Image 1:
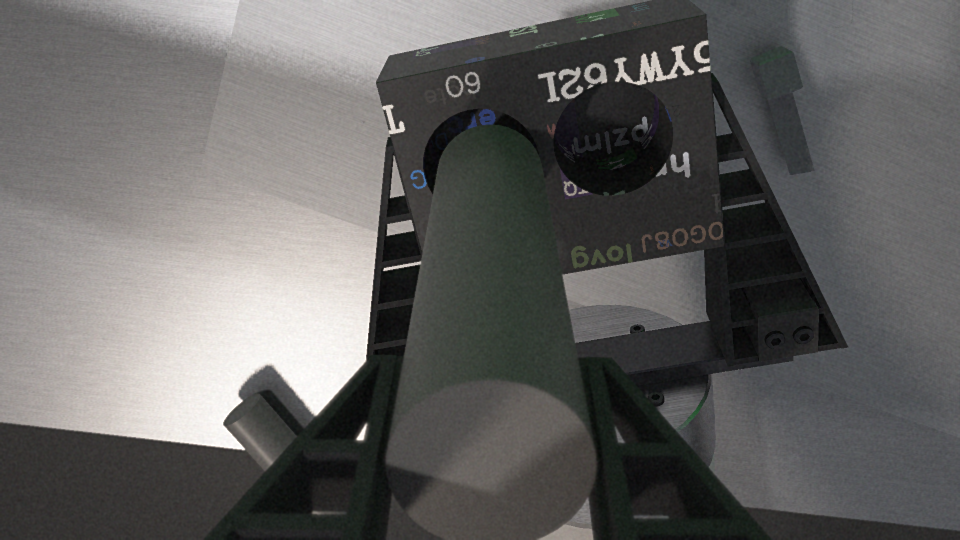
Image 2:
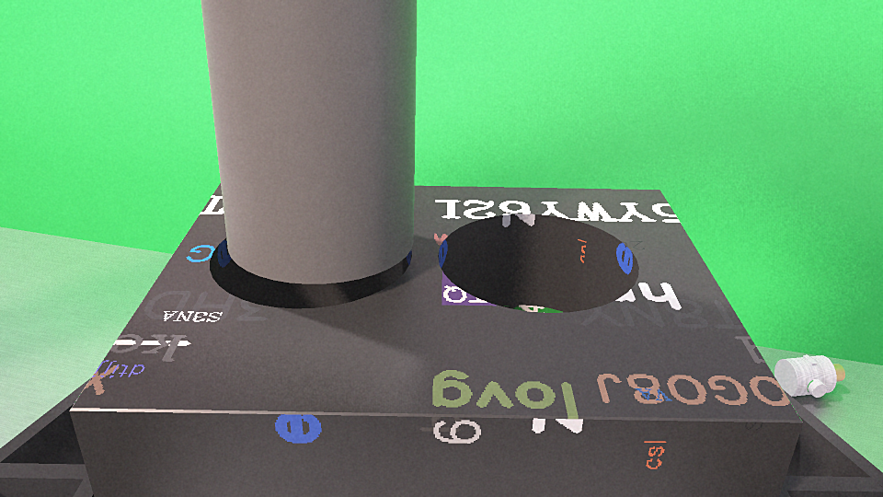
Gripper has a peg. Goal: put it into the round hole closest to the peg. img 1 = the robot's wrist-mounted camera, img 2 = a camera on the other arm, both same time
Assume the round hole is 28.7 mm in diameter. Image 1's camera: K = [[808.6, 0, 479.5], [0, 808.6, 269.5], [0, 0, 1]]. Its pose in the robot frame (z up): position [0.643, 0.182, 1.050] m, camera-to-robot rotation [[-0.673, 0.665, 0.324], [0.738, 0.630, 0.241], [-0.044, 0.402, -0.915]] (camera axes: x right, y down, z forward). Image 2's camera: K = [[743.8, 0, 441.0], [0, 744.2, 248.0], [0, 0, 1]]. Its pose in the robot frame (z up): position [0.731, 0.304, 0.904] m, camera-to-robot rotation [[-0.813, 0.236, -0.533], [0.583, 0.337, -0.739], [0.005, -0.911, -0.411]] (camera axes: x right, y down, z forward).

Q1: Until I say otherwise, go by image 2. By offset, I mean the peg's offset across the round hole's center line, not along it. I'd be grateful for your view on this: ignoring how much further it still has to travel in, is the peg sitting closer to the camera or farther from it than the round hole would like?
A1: closer
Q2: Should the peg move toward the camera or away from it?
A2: away
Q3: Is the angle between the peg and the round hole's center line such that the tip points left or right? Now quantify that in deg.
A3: left, 1 degree
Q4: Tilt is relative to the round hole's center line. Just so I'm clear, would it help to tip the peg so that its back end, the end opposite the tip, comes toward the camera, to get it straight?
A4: Yes
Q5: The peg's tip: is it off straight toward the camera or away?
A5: Toward, by 2°.
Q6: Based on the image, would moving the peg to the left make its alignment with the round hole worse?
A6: No
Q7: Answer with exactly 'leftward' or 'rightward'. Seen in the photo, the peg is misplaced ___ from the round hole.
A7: rightward
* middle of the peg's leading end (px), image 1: (490, 176)
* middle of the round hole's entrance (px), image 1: (481, 165)
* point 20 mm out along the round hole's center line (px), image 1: (479, 197)
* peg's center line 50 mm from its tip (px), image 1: (490, 264)
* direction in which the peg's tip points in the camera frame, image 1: [0.01, -0.43, 0.90]
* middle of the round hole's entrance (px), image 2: (312, 253)
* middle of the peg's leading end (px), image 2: (322, 239)
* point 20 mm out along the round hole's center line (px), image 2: (302, 120)
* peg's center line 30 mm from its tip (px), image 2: (312, 17)
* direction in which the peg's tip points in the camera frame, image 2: [-0.03, 0.89, 0.45]
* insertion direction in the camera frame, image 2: [-0.02, 0.88, 0.48]
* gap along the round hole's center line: 3.4 mm
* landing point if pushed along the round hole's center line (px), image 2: (323, 260)
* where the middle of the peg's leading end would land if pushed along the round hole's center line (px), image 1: (490, 171)
